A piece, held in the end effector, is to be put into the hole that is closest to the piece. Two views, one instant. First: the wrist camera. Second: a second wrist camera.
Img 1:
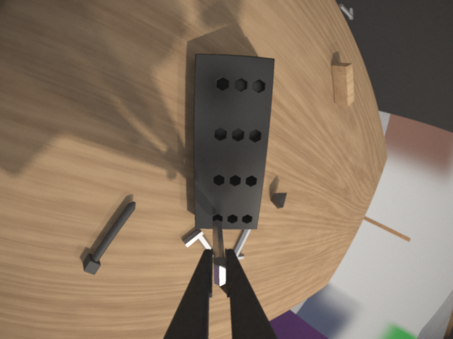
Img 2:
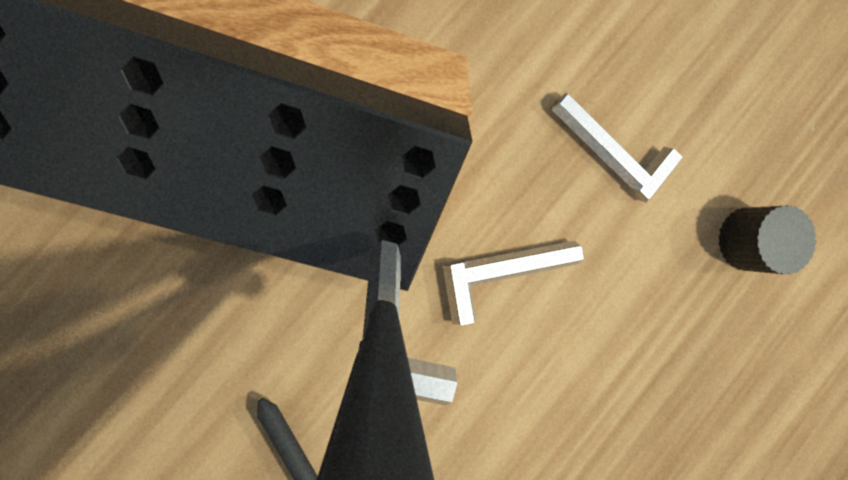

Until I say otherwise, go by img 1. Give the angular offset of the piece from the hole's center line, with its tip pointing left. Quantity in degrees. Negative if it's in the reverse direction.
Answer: 1.9

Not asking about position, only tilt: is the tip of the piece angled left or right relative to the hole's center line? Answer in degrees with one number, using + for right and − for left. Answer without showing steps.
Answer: -1.9

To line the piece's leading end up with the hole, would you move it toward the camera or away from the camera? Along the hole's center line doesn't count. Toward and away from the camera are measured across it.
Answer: away

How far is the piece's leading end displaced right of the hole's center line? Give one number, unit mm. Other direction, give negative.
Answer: -0.4
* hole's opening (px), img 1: (217,218)
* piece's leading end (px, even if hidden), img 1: (217,223)
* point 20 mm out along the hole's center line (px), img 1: (217,235)
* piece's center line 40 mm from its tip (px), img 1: (219,264)
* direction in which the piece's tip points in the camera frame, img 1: [-0.07, -0.37, 0.93]
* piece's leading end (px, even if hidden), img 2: (385,251)
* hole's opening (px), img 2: (390,235)
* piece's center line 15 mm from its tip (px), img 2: (383,287)
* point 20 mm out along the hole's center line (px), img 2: (387,282)
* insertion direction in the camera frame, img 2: [-0.01, -0.57, 0.82]
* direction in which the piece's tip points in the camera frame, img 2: [-0.03, -0.54, 0.84]
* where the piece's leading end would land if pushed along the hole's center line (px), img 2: (387,235)
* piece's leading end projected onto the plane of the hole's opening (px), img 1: (217,218)
